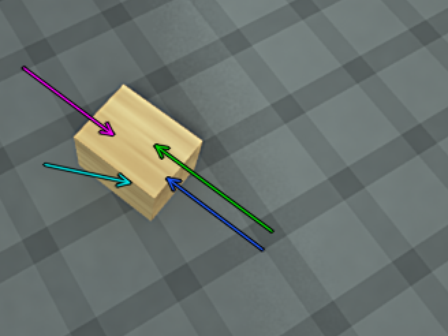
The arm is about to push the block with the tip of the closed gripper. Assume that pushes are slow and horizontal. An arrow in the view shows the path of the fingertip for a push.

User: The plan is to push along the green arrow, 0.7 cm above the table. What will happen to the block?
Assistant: It slides, and turns counterclockwise by about 20° (seen from above).
